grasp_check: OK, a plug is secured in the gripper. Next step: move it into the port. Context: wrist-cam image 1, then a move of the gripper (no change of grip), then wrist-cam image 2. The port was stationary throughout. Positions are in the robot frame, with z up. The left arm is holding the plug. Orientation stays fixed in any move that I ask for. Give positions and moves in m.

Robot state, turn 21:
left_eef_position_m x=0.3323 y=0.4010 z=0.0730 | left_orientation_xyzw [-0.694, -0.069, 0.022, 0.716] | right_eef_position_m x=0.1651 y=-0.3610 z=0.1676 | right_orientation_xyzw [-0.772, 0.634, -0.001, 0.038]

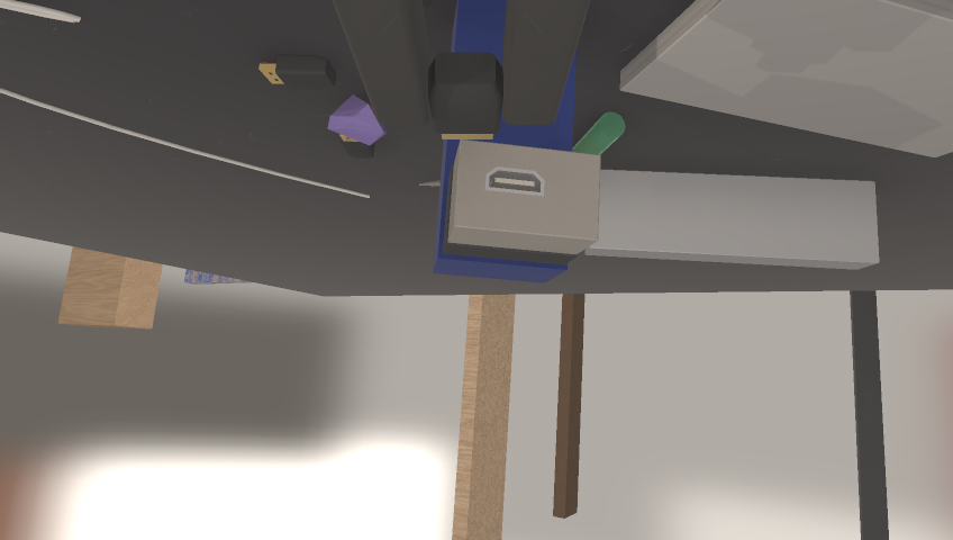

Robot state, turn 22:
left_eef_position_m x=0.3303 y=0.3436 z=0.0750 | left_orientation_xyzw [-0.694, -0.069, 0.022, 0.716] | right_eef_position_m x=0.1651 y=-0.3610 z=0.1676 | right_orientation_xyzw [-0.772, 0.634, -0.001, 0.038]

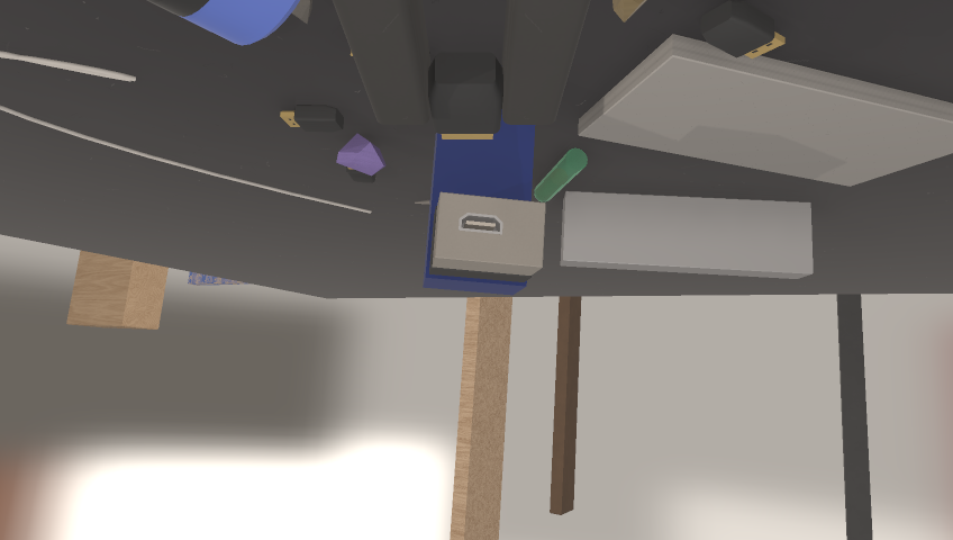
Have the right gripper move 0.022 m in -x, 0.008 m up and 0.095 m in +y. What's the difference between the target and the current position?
x=-0.0220 y=0.0950 z=0.0080
